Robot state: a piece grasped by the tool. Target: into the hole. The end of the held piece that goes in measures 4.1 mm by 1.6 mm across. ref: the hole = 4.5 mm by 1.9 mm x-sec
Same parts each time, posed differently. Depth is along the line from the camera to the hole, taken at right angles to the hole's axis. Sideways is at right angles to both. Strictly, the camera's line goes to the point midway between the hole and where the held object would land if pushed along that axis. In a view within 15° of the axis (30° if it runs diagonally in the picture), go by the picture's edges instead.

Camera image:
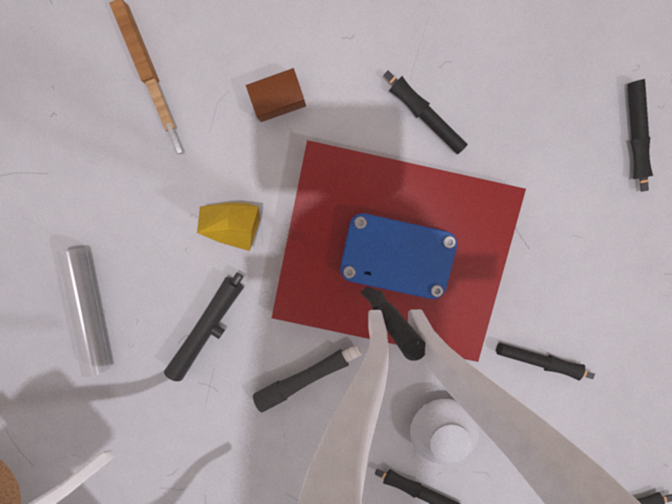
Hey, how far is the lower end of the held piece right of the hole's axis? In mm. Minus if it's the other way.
-1.8
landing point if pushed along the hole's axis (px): x=364, y=279

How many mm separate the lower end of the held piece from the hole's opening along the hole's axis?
Unclear from nearly end-on: about 6 to 26 mm. A side view would help.

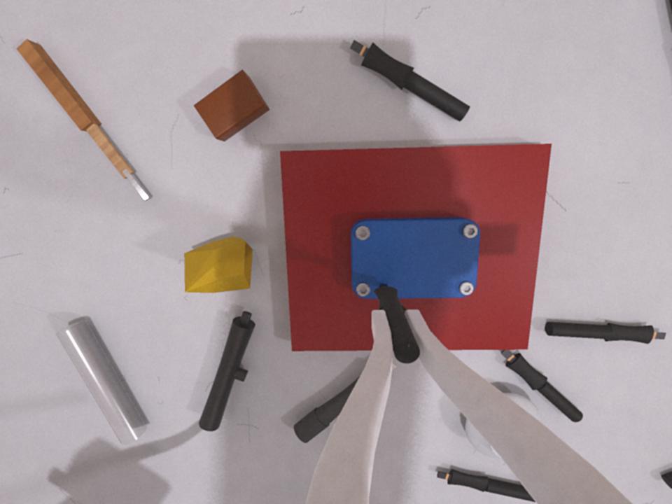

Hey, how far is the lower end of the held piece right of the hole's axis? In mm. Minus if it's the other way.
+0.1
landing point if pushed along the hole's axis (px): x=383, y=285
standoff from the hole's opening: 0.2 mm

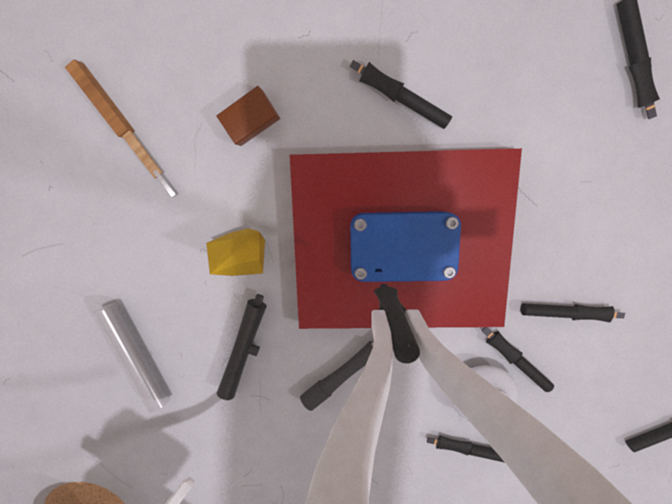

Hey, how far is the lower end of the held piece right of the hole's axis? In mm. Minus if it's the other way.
0.0
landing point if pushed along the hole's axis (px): x=378, y=270
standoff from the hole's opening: 27.0 mm
